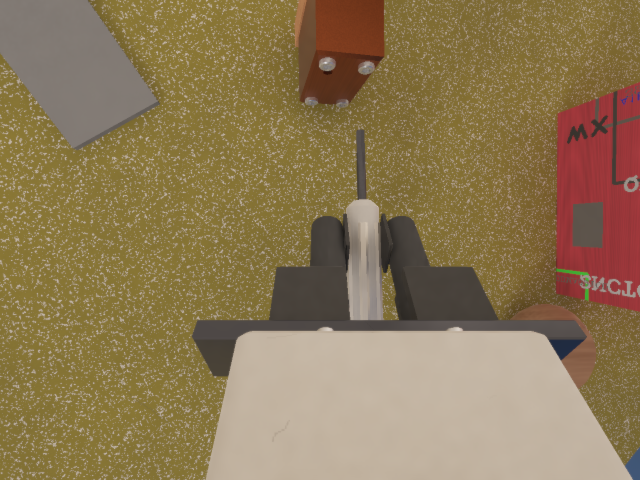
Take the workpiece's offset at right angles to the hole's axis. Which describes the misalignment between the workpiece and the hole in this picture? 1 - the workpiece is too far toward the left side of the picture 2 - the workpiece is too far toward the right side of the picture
2
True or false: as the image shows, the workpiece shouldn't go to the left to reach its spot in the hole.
False
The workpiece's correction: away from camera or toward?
Toward the camera.
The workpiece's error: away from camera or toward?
Away from the camera.
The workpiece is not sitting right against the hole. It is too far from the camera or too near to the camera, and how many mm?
Too far from the camera, by 4.5 mm.
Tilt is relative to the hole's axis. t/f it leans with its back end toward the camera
true
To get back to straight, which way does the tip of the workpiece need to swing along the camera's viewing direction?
Toward the camera
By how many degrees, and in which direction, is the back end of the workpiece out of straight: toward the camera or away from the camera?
5.7°, toward the camera
